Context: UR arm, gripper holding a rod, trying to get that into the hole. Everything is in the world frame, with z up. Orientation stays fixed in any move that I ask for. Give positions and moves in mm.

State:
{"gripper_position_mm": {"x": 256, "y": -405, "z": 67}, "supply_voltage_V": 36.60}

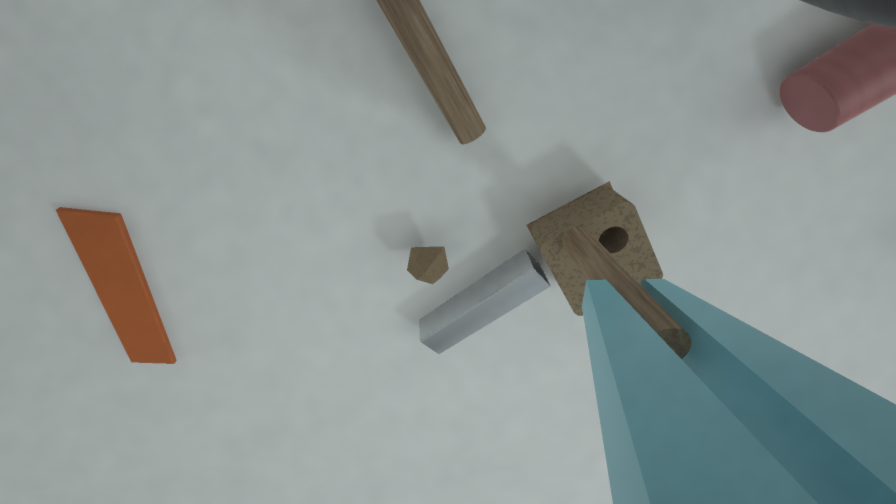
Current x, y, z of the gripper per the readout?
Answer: {"x": 256, "y": -405, "z": 67}
